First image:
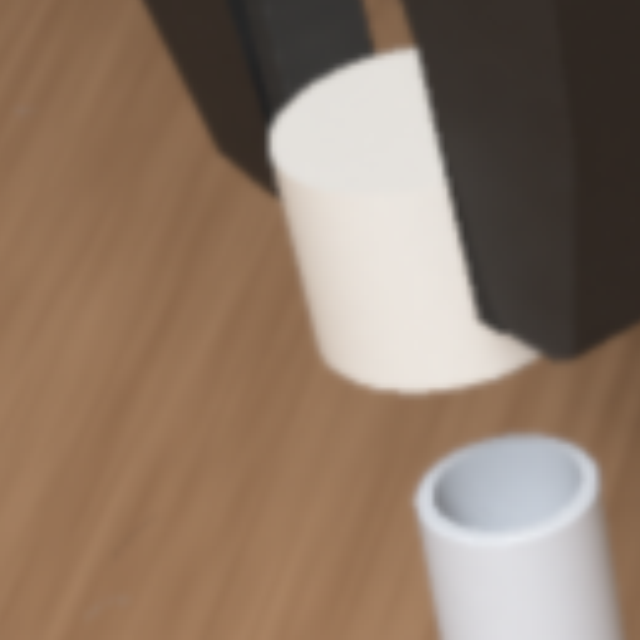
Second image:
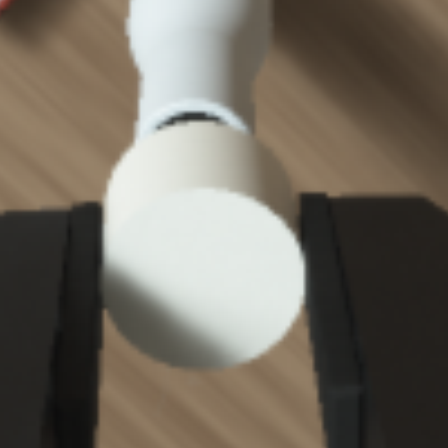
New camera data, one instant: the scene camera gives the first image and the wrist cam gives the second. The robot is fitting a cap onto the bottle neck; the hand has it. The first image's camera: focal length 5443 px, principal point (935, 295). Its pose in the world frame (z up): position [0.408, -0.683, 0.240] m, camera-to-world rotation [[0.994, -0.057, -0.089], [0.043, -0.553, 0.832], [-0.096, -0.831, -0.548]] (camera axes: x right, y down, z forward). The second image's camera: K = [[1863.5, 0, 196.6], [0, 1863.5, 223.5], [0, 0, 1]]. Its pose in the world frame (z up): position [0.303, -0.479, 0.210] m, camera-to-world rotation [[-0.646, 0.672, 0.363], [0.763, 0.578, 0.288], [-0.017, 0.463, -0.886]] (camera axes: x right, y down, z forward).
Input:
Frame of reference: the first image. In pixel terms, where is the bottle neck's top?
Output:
(507, 486)

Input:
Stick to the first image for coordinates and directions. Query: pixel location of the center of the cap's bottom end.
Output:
(452, 317)

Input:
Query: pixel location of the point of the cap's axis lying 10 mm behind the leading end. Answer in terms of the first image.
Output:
(417, 162)

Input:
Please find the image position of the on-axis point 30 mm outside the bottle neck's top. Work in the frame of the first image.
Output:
(428, 25)

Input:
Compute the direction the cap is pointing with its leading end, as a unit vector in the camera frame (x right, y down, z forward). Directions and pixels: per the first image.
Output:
[0.14, 0.83, 0.54]

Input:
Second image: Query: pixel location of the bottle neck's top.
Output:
(194, 157)

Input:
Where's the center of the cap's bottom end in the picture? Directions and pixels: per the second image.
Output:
(199, 206)

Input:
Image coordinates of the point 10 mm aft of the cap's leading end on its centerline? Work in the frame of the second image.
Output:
(202, 264)

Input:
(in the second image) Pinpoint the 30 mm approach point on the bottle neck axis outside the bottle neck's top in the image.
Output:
(187, 339)

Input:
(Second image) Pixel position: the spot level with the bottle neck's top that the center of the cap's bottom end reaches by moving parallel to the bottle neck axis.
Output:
(201, 143)

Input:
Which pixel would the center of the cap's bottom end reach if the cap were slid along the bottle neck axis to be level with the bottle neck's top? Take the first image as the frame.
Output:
(483, 491)

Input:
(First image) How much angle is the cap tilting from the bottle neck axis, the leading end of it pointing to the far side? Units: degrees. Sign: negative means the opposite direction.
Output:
-1
